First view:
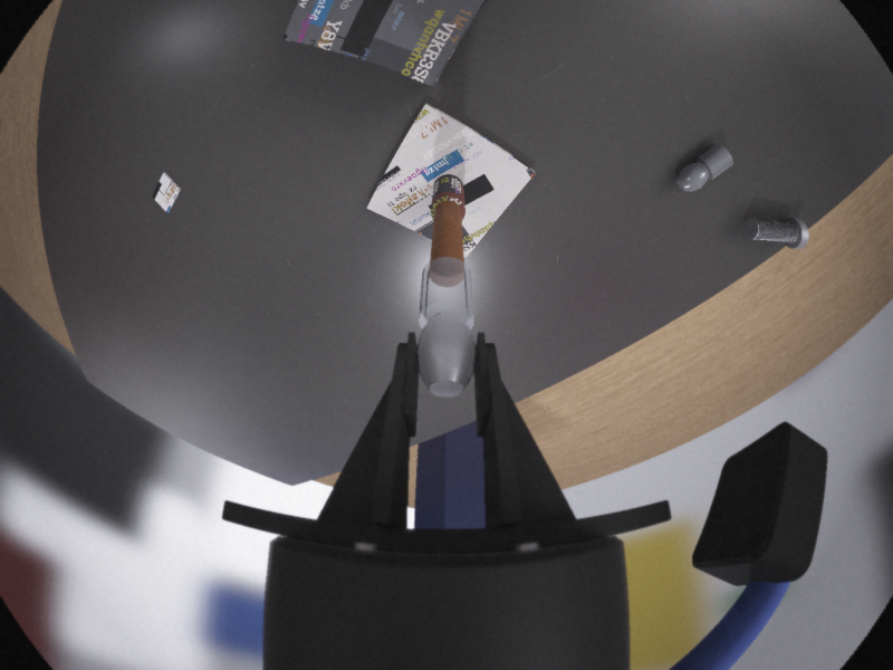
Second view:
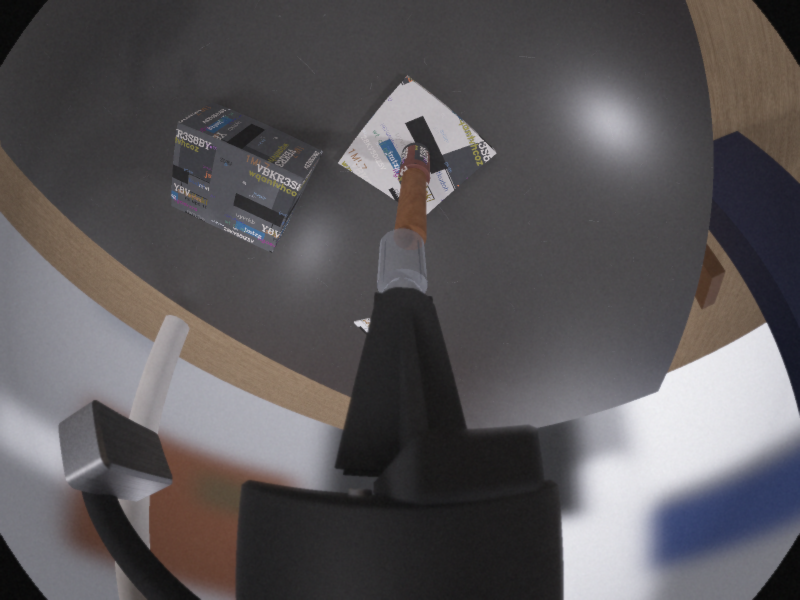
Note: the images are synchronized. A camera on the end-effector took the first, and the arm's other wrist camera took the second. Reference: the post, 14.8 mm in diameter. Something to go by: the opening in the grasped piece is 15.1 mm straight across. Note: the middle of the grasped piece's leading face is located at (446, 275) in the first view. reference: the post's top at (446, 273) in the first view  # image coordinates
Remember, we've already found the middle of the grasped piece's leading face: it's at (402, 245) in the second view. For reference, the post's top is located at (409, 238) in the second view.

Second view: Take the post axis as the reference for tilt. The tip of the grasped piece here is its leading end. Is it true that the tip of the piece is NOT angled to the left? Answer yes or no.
no
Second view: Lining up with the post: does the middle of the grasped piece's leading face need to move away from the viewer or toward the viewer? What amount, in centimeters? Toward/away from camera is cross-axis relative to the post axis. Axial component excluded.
0.01 cm away
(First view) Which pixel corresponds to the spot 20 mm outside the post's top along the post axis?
(446, 306)
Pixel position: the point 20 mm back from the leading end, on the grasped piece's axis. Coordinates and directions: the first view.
(446, 313)
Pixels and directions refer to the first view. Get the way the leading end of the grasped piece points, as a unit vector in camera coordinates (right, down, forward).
[0.00, -0.78, 0.62]
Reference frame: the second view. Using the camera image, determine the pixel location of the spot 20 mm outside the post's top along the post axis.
(407, 269)
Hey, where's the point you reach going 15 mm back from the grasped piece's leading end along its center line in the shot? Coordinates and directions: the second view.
(402, 270)
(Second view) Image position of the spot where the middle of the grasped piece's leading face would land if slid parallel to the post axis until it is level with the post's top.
(402, 237)
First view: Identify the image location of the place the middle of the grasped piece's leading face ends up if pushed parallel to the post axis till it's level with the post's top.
(446, 267)
